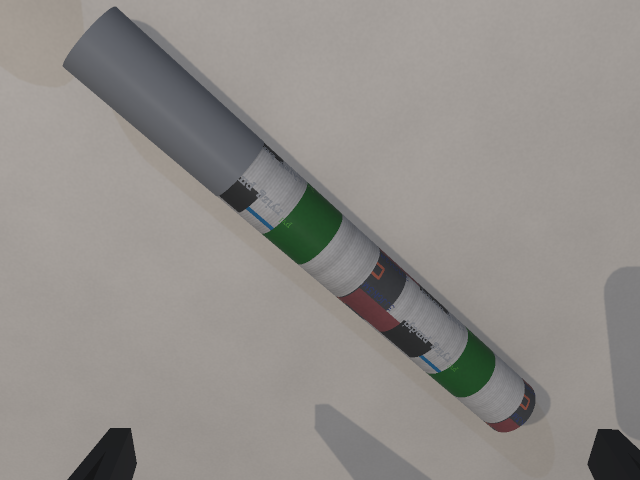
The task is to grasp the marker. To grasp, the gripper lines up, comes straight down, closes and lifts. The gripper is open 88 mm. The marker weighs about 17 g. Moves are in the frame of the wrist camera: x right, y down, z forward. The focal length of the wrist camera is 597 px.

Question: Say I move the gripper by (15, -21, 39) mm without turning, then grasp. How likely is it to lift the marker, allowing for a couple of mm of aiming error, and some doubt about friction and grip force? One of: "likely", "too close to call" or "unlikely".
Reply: too close to call

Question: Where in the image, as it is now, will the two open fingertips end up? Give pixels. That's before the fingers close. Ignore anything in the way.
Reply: (240, 311) and (582, 313)

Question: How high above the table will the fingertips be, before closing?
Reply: 7 mm
